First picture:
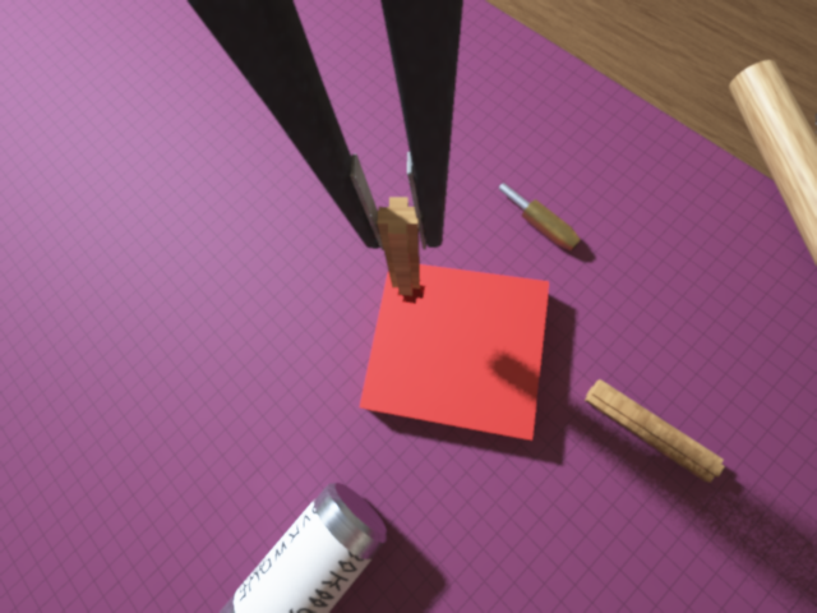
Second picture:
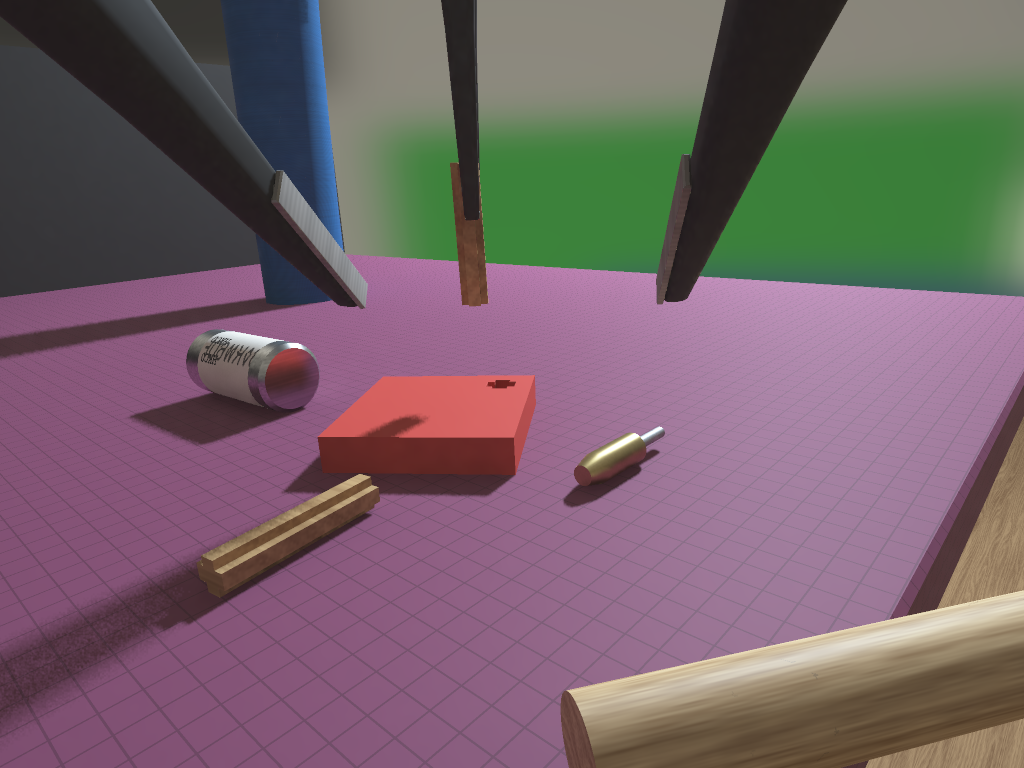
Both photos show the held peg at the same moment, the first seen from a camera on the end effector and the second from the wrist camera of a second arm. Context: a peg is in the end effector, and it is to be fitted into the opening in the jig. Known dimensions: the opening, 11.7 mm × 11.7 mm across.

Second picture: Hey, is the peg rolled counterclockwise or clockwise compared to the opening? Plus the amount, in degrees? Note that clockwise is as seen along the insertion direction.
9° counterclockwise
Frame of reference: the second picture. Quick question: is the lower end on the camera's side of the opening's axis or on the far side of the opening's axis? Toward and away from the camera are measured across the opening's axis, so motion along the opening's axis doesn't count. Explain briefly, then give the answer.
The second picture: lower end at (475, 302), opening at (500, 384)
The first picture: lower end at (406, 282), opening at (411, 290)
Let g be the gap along the axis, d the offset away from the second picture's camera, and s the offset to the right in the second picture
s ≈ -8.3 mm
In the second picture it looks 32.5 mm out along the axis: 0.96 g + 0.29 d = 32.5
In the first picture it looks -0.9 mm across the axis (right is positive): -0.95 d + 0.31 s = -0.9
Solving: g = 34.4 mm, d = -1.8 mm
So: camera's side
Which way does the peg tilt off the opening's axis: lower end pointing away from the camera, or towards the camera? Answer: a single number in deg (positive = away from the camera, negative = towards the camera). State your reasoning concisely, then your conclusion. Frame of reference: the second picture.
If it were straight, the peg would be seen about 80° from end-on
It's seen about 76° from end-on
Its back end leans 80 - 76 = 4° towards the camera, so its lower end points away from the camera
So: 4
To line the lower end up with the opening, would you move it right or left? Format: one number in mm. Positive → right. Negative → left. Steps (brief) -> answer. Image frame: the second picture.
Lower end at (475, 302), opening at (500, 384)
Gap along the axis ≈ 34.5 mm
Pushed straight in, it lands at (480, 386)
Its miss has a component of 20.1 px left
Scale that way ≈ 2.43 px/mm
Offset = 20.1 / 2.43 = 8.3 mm
So: 8.3
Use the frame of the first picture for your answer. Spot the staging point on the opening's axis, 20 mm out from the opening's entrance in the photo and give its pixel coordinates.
(406, 274)
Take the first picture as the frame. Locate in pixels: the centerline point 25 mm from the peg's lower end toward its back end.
(403, 256)
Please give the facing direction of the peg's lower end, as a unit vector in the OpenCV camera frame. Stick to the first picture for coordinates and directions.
[0.04, 0.27, 0.96]
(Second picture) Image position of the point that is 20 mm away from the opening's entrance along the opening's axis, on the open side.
(498, 336)
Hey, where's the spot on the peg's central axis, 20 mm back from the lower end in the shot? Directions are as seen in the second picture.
(471, 251)
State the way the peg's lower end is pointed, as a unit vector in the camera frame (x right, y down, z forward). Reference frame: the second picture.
[0.05, 0.92, 0.38]
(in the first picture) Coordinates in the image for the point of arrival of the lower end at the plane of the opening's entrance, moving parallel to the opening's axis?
(415, 308)
